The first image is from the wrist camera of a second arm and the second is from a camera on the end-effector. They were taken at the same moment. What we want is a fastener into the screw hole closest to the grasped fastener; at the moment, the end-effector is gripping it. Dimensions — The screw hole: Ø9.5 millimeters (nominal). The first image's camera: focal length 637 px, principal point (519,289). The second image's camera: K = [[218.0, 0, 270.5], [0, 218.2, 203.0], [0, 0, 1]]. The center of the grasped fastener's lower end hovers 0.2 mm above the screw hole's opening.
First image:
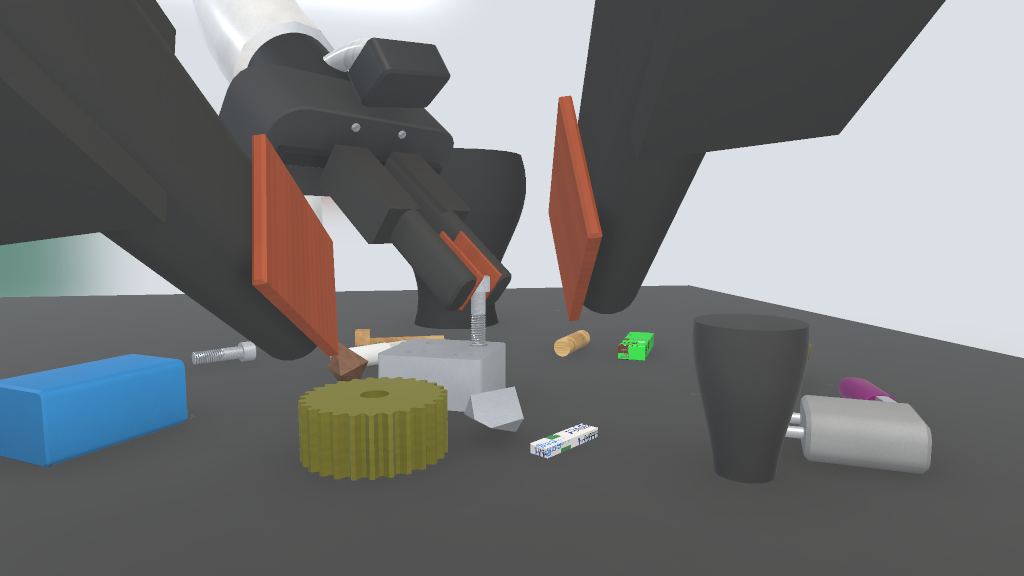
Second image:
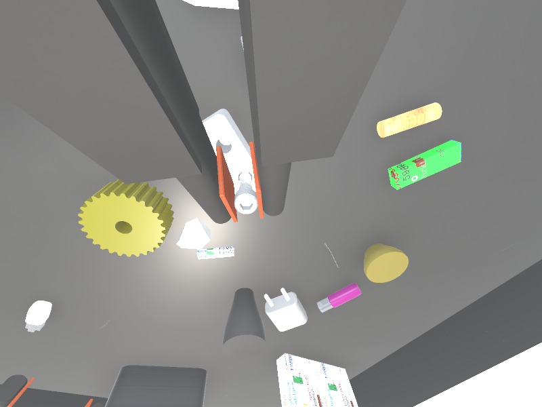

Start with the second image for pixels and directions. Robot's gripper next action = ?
It's lined up and straight, so push it straight in.
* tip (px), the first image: (478,344)
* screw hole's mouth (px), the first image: (478,344)
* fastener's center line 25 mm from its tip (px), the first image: (478,297)
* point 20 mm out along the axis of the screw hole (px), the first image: (478,307)
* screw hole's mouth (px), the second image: (245,177)
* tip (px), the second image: (245,177)
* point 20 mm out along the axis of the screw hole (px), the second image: (245,191)
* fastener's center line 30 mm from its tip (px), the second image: (246,199)
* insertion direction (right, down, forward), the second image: [-0.11, -0.50, 0.86]
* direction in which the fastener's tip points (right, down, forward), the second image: [-0.12, -0.50, 0.86]
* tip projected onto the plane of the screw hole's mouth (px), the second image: (245,177)
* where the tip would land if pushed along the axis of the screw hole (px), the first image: (478,344)
